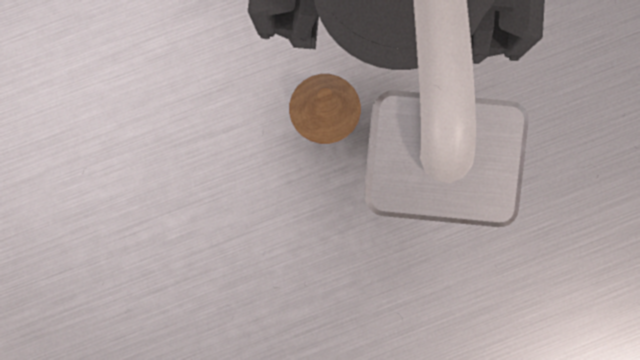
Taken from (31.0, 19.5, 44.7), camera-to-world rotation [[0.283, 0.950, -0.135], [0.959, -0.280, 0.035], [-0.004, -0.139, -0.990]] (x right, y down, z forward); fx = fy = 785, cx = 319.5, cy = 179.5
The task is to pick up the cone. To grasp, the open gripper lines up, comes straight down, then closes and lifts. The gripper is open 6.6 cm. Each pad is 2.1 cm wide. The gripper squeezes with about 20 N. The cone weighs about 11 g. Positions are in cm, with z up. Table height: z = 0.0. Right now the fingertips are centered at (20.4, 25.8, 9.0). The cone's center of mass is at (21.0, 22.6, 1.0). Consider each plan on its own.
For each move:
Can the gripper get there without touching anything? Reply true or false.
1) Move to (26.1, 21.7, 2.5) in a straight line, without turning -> true
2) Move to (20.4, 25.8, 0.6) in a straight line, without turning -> false
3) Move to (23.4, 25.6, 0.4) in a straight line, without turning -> false
